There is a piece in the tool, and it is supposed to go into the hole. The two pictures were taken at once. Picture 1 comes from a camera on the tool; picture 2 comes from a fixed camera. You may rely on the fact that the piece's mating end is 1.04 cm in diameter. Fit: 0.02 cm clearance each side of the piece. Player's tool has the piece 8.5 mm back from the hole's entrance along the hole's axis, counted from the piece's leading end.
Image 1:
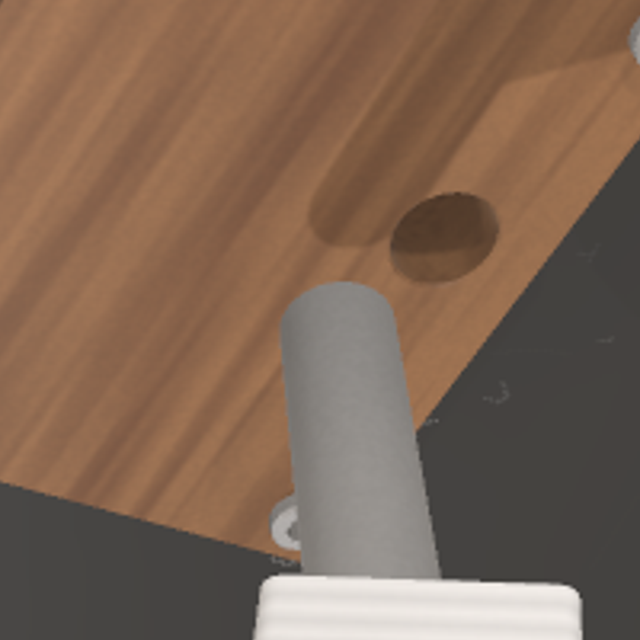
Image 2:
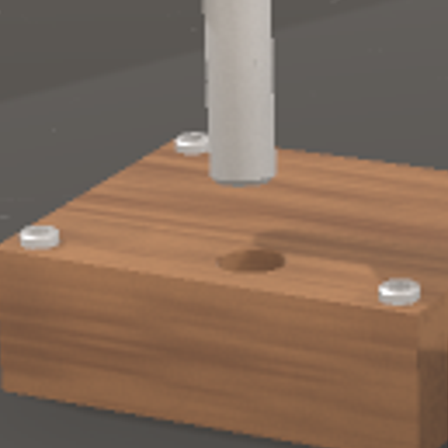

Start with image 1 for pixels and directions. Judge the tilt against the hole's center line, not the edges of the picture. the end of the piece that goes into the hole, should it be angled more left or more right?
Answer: left

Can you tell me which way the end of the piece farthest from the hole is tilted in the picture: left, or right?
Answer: Left

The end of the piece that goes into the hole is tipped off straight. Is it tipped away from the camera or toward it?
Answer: away

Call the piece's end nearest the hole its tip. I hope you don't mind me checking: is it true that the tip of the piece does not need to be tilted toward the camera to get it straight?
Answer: No

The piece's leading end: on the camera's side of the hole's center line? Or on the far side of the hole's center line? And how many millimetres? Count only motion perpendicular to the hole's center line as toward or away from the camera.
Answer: 3.9 mm to the camera's side

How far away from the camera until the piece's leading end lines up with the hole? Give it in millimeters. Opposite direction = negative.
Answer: 3.9
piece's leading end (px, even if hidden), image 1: (336, 319)
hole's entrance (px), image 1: (445, 240)
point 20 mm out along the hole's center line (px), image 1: (508, 382)
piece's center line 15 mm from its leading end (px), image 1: (352, 437)
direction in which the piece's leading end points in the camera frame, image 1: [-0.17, -0.46, 0.87]
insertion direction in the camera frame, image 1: [-0.30, -0.47, 0.83]
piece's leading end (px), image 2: (243, 181)
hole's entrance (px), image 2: (251, 260)
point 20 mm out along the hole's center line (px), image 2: (247, 136)
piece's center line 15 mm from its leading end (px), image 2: (240, 86)
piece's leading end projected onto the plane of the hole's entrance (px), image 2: (245, 232)
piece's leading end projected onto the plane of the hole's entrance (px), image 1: (316, 261)
